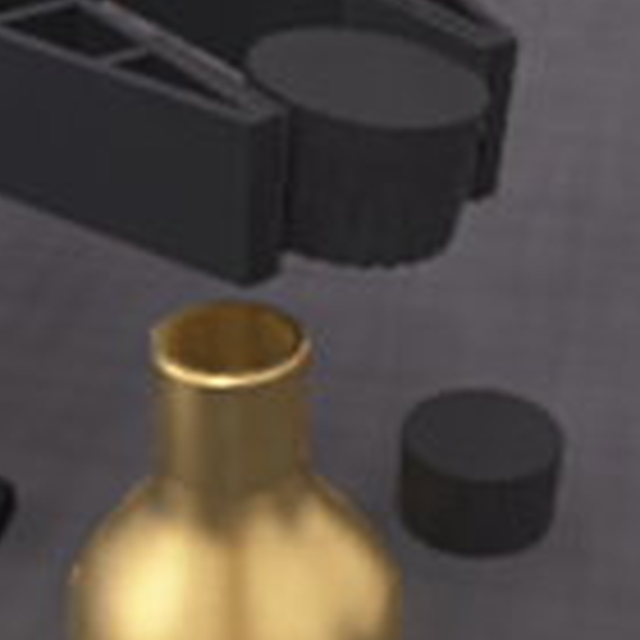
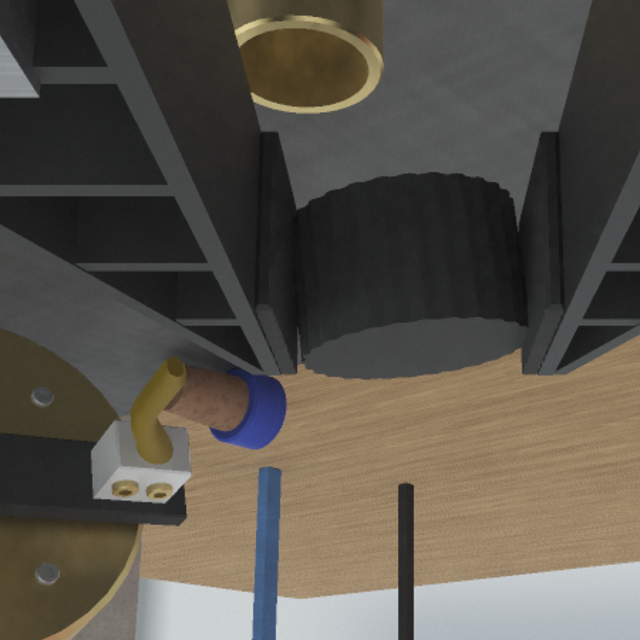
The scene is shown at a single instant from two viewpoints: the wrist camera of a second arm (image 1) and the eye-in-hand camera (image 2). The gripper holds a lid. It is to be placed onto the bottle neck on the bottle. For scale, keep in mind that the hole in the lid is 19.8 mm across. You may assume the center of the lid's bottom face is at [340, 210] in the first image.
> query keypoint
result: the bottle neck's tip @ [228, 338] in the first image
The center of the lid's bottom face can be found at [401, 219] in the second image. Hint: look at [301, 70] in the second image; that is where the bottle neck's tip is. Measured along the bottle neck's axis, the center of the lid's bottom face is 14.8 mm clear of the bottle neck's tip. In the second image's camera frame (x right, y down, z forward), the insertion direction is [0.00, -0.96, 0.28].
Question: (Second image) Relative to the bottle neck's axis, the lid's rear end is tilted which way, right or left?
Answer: Right

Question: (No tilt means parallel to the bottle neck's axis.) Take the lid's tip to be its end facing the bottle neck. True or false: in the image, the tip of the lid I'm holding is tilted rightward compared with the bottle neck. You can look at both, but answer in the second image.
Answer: False

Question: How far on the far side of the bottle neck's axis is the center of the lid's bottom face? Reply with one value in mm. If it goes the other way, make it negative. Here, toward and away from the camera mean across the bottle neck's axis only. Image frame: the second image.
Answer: 5.4

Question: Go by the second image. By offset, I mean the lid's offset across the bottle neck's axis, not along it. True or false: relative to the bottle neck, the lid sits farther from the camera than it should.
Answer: True

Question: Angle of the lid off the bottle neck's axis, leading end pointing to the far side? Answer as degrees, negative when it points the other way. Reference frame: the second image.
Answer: -5

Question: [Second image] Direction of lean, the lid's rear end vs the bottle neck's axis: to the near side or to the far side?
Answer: Far side

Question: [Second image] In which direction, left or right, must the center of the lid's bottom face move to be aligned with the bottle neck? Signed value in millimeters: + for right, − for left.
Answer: -11.2

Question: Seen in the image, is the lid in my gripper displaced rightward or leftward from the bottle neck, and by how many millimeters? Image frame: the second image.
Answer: Rightward, 11.2 mm

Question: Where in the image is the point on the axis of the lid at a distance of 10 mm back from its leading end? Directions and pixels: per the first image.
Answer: [358, 122]

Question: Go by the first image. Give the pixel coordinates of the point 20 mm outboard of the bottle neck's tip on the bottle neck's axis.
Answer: [224, 173]

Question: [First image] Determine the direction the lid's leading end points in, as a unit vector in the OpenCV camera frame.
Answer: [-0.12, 0.77, 0.63]

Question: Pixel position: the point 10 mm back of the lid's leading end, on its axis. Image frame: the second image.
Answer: [411, 306]

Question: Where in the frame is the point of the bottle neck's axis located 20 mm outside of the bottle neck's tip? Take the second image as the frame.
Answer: [295, 238]

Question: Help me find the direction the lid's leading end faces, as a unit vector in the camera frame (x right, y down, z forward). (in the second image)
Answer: [-0.12, -0.98, 0.18]

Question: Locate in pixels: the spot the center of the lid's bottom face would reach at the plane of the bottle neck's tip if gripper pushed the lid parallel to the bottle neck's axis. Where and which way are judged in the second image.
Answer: [401, 101]

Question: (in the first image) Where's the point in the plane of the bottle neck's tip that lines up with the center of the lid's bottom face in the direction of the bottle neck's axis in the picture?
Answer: [336, 329]

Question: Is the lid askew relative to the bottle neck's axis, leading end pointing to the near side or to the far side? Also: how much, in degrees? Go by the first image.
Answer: 0°
